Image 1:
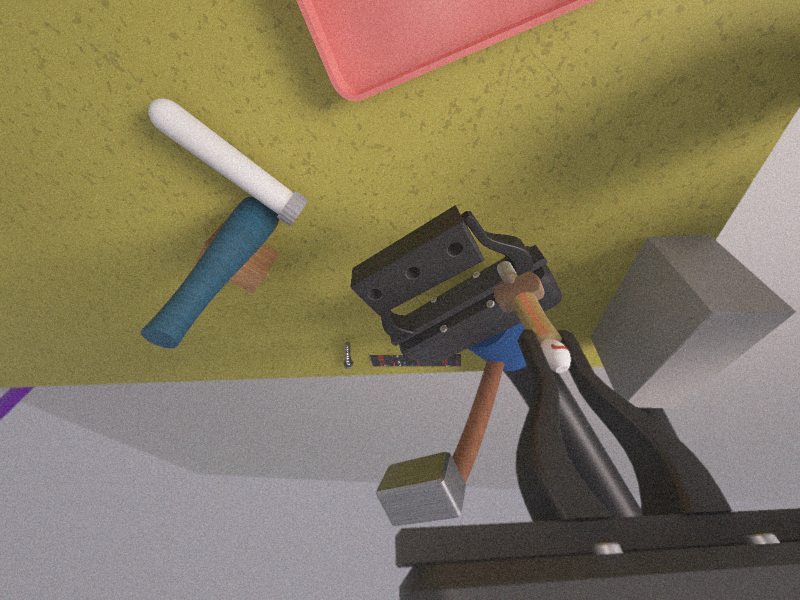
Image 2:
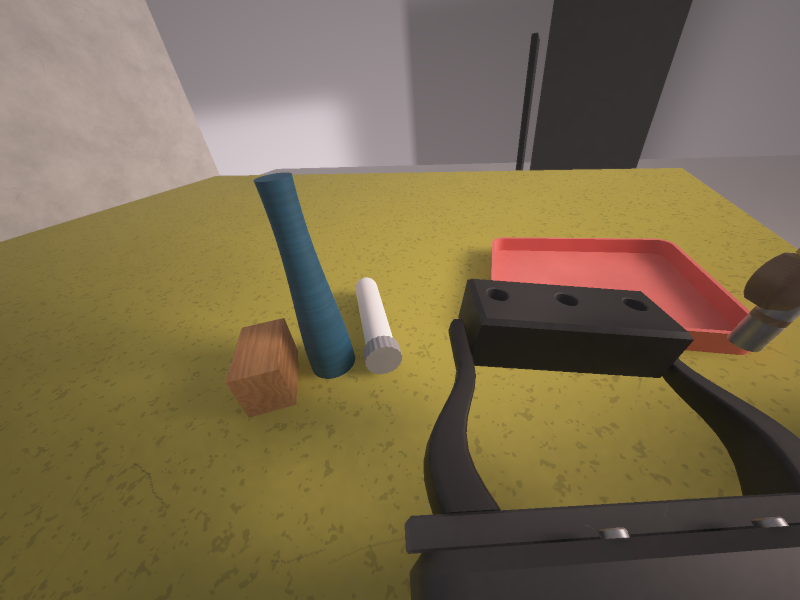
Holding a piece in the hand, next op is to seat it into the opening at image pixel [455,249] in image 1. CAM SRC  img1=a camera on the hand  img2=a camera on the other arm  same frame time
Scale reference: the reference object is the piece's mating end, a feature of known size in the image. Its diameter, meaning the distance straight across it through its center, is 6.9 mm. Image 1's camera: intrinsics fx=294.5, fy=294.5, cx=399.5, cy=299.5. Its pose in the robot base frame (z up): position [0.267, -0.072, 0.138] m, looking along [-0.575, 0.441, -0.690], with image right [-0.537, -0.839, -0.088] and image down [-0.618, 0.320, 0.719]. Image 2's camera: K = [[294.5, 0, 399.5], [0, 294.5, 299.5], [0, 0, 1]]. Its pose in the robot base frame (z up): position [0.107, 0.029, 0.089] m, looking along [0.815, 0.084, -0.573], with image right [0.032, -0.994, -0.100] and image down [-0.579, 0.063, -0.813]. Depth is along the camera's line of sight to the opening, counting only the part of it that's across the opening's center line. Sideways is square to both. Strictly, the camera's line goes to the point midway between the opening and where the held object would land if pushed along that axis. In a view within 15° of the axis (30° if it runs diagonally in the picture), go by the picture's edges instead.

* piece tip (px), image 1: (503, 266)
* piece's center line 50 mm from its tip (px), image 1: (549, 347)
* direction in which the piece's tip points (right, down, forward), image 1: [-0.06, -0.65, 0.76]
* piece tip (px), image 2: (742, 343)
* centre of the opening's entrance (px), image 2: (635, 304)
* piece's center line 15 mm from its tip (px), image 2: (788, 298)
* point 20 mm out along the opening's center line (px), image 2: (671, 249)
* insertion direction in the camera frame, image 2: [-0.07, 0.81, 0.58]
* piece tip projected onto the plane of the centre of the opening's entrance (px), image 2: (735, 351)
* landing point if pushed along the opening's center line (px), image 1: (501, 263)
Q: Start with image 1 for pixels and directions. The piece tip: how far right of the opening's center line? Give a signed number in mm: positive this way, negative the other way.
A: 16.3
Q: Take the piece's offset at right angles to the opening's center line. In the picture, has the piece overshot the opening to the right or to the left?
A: It has overshot to the right.
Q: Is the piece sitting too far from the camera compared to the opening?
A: Yes
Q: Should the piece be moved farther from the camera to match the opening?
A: No
